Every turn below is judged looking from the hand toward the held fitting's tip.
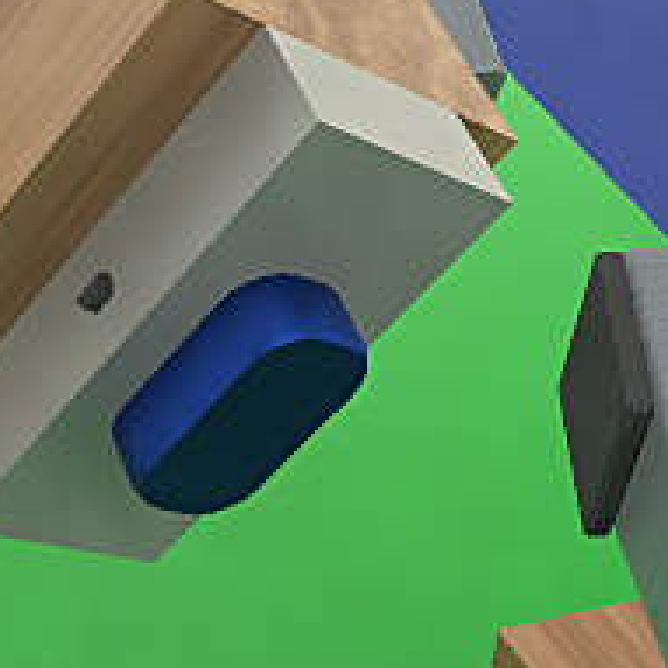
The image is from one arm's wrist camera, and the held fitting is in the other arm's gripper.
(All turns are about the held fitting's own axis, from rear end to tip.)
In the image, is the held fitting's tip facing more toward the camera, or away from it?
Toward
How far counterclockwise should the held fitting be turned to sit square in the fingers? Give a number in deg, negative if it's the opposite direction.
-29.7
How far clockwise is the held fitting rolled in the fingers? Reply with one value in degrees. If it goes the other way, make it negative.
-29.7
